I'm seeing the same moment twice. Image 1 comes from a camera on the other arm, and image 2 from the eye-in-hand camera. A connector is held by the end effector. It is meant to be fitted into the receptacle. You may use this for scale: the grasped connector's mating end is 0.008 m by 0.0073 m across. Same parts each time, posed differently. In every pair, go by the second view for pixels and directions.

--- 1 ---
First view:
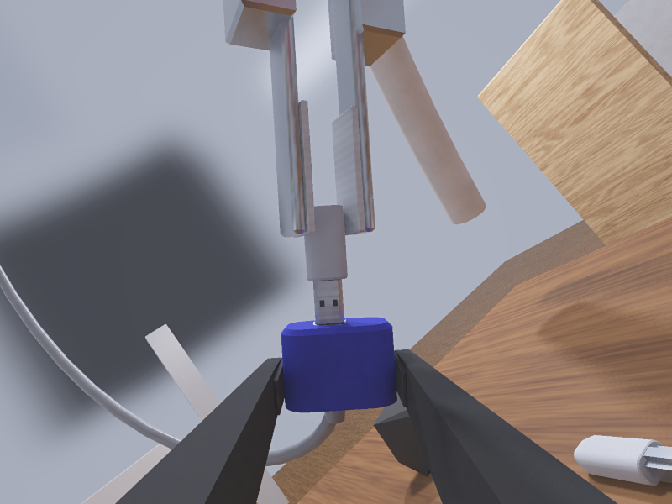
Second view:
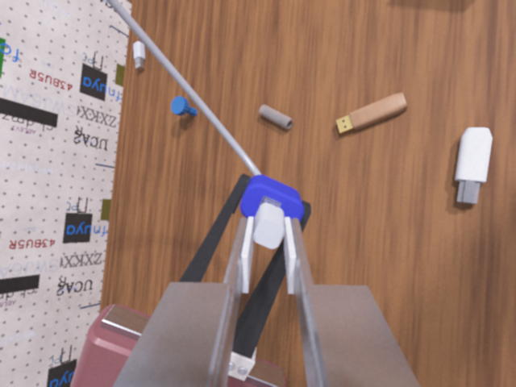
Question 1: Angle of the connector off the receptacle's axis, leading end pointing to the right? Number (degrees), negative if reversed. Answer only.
0
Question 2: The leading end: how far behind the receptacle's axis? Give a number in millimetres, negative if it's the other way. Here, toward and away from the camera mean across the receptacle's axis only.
0.1
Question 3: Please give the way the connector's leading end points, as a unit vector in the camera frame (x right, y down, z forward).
[0.02, -0.28, 0.96]

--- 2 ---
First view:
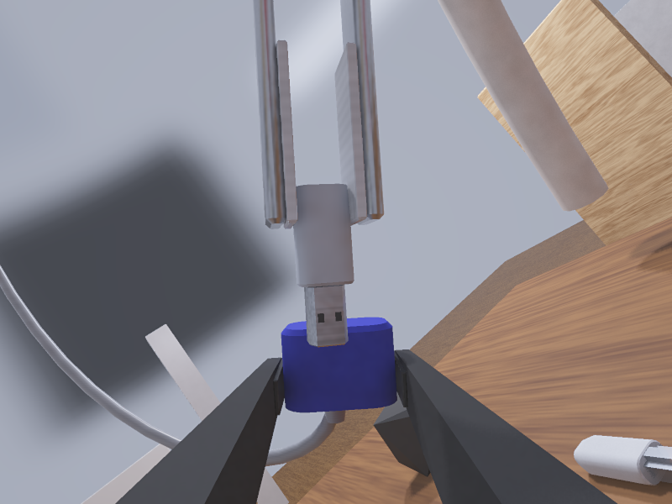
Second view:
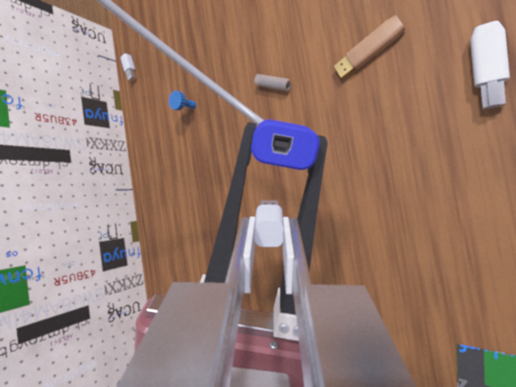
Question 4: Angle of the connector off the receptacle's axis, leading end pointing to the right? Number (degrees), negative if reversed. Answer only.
0
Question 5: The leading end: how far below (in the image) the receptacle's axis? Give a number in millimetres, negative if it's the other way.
29.9
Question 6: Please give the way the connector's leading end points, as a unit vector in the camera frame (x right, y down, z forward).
[0.02, -0.28, 0.96]
